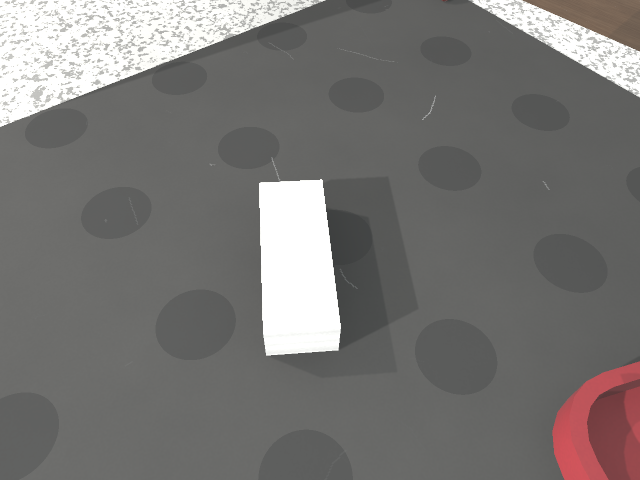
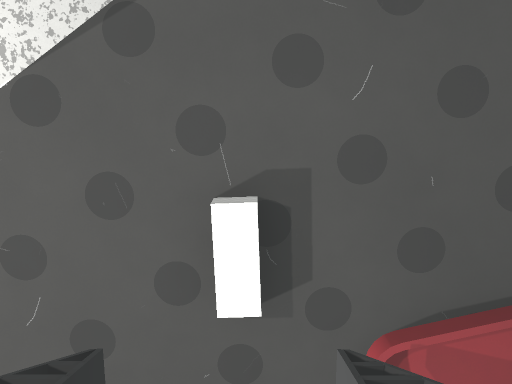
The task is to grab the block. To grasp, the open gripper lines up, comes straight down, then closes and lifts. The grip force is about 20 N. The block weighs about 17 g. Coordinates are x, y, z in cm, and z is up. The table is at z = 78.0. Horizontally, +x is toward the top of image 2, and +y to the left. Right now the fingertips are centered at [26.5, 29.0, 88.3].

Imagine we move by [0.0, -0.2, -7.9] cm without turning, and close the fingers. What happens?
The fingers miss it, and close on air.

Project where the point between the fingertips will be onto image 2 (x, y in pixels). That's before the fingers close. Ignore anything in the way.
[239, 263]

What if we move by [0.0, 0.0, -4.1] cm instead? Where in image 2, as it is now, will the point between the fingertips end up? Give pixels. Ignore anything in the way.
[230, 300]

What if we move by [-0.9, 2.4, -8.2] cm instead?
[184, 278]
